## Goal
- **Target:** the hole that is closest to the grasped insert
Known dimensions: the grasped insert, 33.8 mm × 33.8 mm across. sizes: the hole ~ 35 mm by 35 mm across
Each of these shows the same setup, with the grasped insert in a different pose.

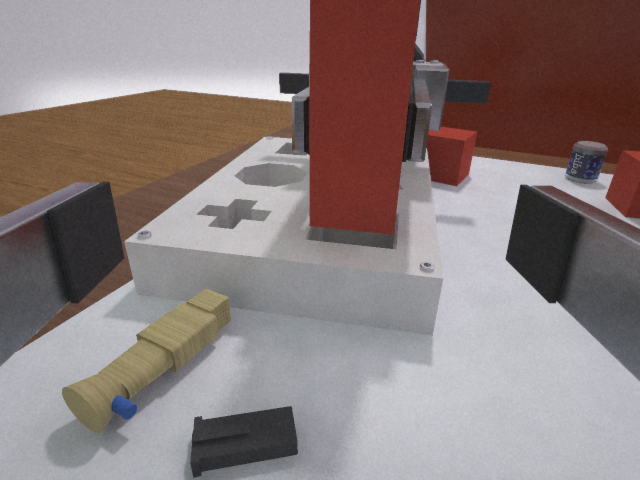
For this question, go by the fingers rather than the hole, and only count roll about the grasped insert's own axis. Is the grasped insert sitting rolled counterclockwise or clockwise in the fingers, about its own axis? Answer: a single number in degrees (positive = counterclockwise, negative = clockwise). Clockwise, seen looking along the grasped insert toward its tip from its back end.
0
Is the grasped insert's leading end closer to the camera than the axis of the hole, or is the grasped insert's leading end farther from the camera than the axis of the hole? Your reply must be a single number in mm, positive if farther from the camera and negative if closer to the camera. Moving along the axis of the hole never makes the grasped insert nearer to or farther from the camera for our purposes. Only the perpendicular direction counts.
0
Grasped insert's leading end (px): (356, 213)
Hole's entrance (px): (355, 224)

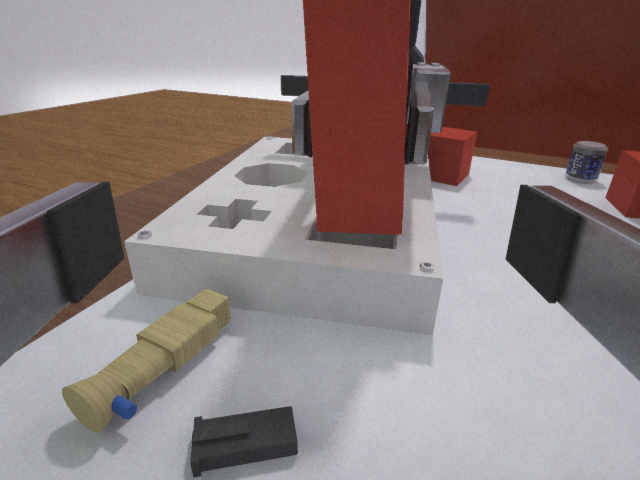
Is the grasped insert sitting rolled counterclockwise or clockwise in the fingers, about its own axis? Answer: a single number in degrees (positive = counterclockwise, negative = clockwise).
0
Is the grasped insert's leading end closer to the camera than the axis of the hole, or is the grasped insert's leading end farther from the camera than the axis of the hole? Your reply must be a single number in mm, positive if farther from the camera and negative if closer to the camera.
1
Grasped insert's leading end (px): (363, 217)
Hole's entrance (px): (355, 224)

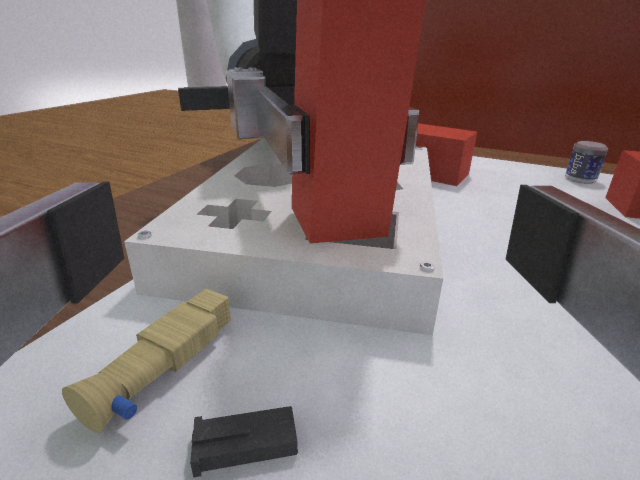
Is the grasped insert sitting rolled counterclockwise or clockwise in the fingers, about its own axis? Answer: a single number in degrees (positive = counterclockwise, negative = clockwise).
0
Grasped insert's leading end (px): (337, 221)
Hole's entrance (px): (355, 224)

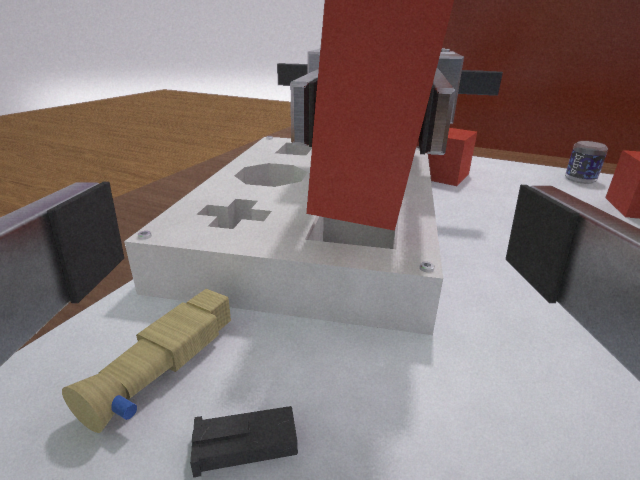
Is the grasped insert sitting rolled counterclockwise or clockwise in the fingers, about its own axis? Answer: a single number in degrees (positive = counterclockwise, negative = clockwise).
-1
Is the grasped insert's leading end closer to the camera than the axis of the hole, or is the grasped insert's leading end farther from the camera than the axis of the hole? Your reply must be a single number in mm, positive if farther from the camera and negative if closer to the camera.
-7
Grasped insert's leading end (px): (355, 198)
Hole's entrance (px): (355, 224)

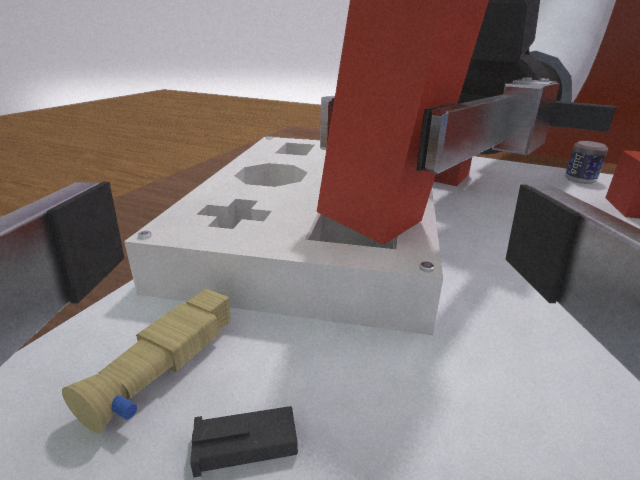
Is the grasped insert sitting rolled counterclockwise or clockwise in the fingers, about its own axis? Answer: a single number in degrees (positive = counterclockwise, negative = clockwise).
0
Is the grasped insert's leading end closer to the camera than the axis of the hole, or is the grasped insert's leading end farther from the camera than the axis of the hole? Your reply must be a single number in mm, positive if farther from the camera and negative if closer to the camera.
1
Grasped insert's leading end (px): (370, 216)
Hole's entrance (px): (355, 224)
